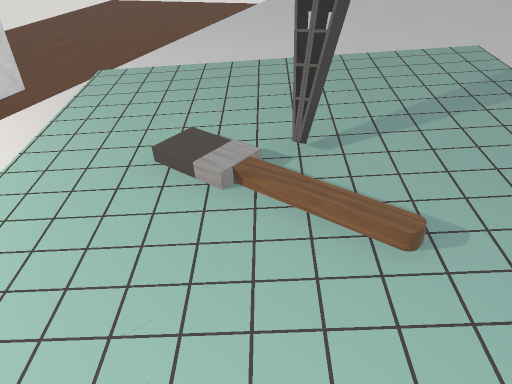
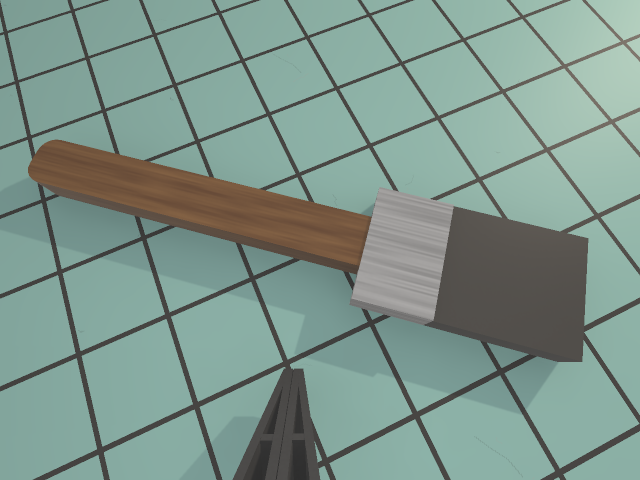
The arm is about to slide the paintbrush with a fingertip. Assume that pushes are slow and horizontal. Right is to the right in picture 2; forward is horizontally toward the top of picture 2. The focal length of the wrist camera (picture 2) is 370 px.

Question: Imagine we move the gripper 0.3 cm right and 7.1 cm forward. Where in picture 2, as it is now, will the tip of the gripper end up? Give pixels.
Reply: [306, 183]

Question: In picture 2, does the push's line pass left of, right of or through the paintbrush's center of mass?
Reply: Left of it

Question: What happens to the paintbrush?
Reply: It slides, and turns clockwise by about 20° (seen from above).
